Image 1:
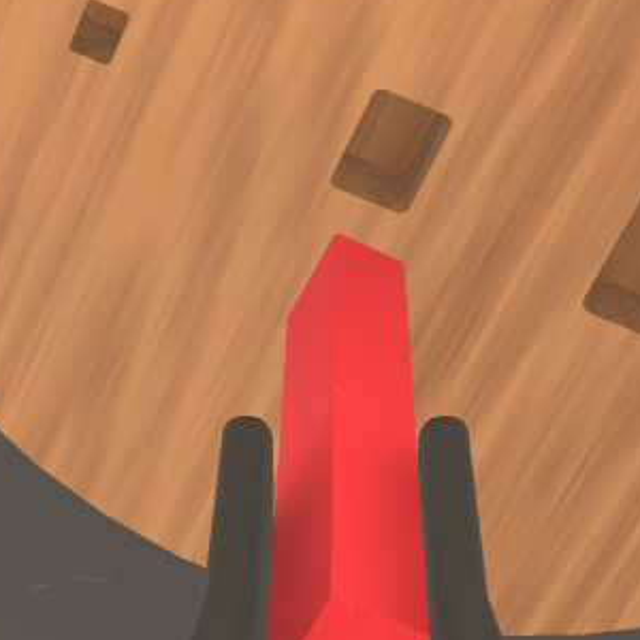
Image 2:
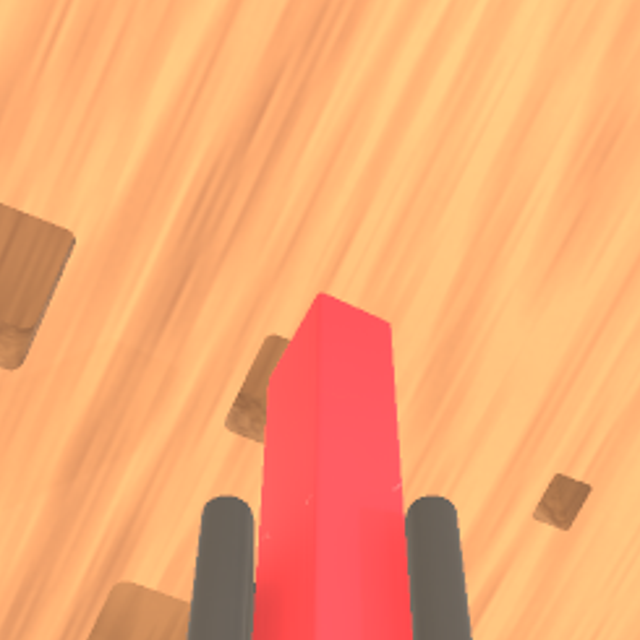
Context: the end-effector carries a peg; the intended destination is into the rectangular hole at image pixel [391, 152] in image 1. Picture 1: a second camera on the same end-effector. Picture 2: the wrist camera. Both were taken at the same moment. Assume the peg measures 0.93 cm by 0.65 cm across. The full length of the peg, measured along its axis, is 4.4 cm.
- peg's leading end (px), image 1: [345, 292]
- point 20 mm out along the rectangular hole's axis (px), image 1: [393, 271]
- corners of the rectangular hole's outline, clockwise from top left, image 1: [376, 85], [456, 119], [405, 216], [327, 184]
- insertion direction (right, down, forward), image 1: [0.02, -0.38, 0.93]
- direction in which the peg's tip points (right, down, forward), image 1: [0.00, -0.36, 0.93]
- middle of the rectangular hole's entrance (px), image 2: [284, 395]
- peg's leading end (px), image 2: [329, 353]
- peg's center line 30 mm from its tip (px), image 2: [329, 589]
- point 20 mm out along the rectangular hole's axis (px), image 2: [281, 528]
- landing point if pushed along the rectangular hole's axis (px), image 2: [327, 304]
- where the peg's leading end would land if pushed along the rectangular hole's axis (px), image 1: [347, 240]
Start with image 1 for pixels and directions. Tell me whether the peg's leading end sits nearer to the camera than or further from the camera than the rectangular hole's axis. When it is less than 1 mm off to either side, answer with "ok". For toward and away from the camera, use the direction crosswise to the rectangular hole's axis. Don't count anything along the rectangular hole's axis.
further
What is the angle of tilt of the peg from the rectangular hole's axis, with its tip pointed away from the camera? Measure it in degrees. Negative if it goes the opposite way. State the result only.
+1.2
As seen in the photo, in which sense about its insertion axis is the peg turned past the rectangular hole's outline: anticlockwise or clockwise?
clockwise
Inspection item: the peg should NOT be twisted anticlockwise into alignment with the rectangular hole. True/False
False
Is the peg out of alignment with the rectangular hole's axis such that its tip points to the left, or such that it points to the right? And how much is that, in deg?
left, 0.9°
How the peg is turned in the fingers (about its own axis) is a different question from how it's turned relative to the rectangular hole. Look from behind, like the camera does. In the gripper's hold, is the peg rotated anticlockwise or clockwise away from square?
It's rotated clockwise by 26.9 degrees.
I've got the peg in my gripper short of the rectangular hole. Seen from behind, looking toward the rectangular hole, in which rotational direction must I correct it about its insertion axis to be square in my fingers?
Counter-clockwise
